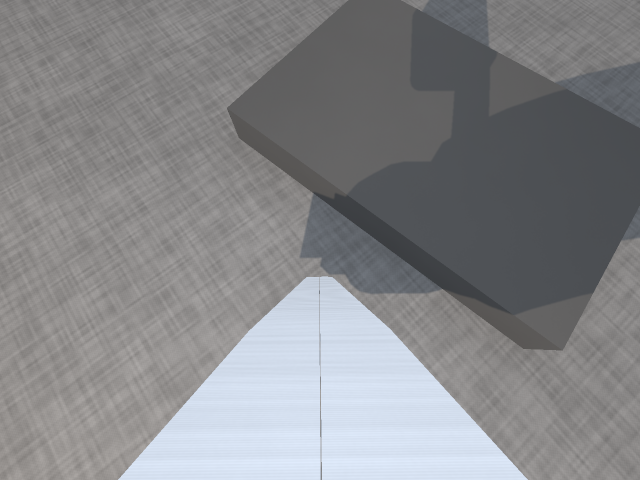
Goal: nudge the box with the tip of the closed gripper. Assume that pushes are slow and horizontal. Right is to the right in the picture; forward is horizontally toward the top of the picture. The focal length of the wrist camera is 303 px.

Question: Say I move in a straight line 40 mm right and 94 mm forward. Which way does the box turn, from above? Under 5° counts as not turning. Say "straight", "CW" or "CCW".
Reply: CW
